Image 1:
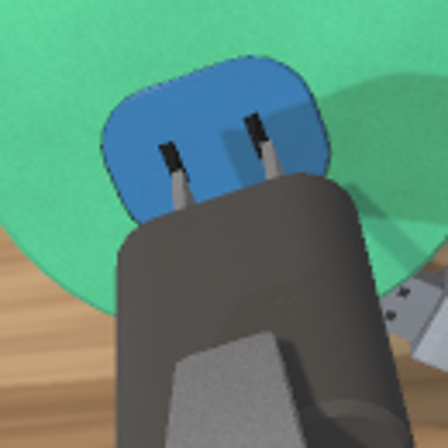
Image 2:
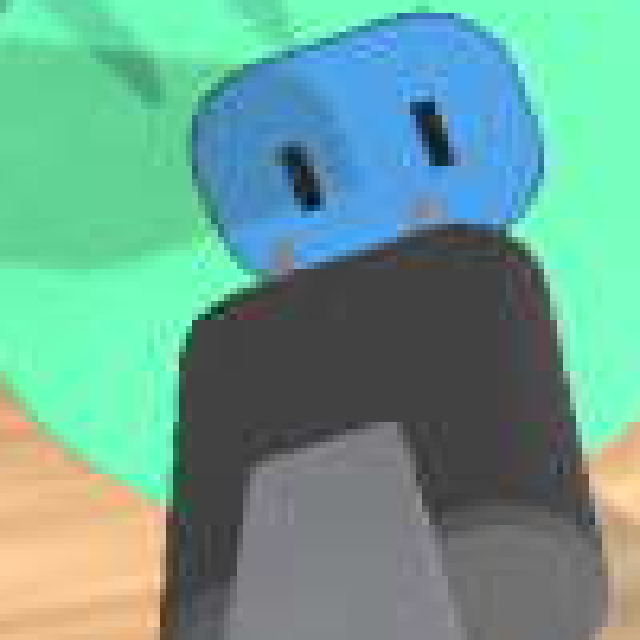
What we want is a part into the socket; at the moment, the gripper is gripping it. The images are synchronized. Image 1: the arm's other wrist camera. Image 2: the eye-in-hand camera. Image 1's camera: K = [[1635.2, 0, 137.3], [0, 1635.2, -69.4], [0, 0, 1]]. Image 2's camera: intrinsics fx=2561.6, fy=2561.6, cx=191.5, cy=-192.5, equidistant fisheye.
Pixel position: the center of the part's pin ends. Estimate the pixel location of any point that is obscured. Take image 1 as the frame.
(229, 174)
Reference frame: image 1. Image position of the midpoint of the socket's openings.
(216, 150)
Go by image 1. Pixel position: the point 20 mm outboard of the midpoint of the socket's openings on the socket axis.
(221, 220)
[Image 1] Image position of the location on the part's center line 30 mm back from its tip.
(244, 307)
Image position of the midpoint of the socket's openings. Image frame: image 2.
(366, 156)
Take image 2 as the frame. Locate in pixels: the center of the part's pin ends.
(358, 245)
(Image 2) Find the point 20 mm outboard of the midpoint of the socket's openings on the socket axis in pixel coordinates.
(378, 264)
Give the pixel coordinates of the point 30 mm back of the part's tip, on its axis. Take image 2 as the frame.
(369, 415)
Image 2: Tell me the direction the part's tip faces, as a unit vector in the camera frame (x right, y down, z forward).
[0.03, -0.28, 0.96]
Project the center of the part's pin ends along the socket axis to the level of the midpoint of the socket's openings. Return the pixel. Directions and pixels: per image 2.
(352, 181)
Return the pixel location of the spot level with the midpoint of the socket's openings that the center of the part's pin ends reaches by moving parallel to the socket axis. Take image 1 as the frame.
(225, 133)
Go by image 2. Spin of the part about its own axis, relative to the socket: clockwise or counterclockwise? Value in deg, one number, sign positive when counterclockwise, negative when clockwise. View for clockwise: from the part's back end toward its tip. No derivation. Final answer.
0.0
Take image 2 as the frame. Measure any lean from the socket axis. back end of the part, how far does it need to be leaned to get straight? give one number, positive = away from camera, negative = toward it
+3.3°
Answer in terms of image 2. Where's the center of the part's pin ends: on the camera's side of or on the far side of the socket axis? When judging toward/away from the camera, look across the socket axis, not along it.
Far side
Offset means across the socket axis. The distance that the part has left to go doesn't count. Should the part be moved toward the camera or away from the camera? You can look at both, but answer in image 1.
away from the camera
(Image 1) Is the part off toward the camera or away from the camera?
toward the camera
